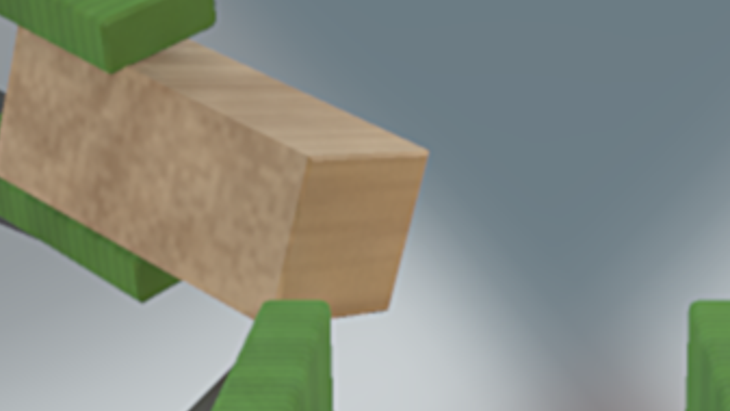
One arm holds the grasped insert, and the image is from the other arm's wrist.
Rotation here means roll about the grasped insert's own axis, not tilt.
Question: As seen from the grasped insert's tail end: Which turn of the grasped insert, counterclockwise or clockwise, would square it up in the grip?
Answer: Clockwise
